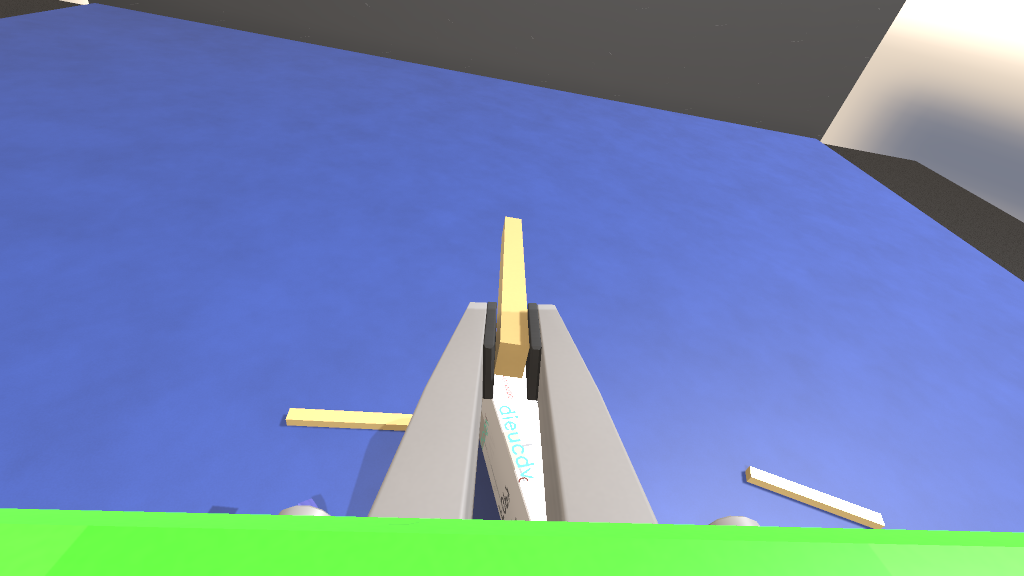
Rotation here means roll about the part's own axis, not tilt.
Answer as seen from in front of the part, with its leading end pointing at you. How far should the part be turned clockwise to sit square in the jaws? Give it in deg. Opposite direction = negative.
+8
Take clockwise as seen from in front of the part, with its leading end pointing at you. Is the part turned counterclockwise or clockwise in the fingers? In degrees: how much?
Counterclockwise, 8 degrees
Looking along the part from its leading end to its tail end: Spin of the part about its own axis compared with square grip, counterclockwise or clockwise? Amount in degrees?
Counterclockwise, 8 degrees
